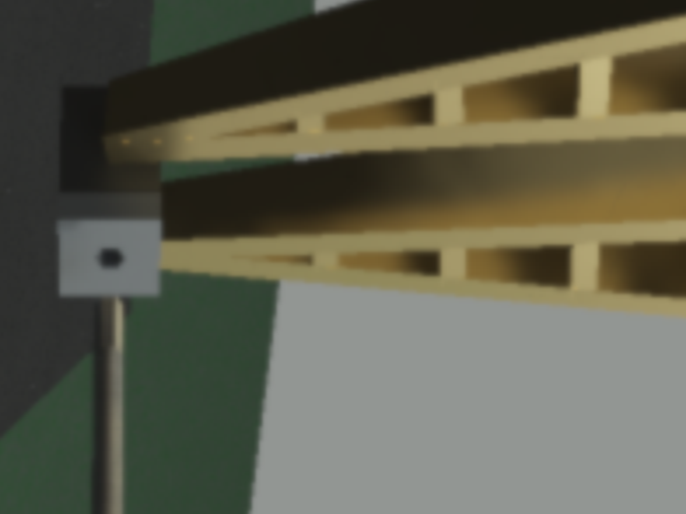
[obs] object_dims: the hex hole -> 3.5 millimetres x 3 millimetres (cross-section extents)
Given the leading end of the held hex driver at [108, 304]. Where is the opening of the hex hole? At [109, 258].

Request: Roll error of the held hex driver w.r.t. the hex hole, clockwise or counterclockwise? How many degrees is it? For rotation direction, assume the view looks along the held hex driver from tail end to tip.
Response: Can't tell exactly from this view: somewhere between 28° clockwise and 11° counterclockwise. A closer look or another angle would help.
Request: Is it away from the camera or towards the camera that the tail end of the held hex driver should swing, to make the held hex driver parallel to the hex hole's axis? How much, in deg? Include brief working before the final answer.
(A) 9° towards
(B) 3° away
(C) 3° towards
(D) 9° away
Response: If it were straight, the held hex driver would be seen about 44° from end-on
It's seen about 35° from end-on
Its tail end leans 44 - 35 = 9° towards the camera, so its tip points away from the camera
Answer: D
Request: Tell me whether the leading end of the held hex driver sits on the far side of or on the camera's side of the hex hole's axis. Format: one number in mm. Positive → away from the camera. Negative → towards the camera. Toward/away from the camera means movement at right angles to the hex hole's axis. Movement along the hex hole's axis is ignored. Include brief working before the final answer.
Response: Tip at [108, 304], hex hole at [109, 258]
Gap along the axis ≈ 9.2 mm
Pushed straight in, it lands at [108, 248]
Its miss has a component of 10.3 px towards the camera
Scale that way ≈ 6.53 px/mm
Offset = 10.3 / 6.53 = 1.6 mm
Answer: -1.6
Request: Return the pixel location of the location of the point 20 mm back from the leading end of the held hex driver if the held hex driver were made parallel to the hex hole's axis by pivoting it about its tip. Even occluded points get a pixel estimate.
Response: [108, 436]
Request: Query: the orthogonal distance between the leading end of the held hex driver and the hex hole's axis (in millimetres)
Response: 1.6
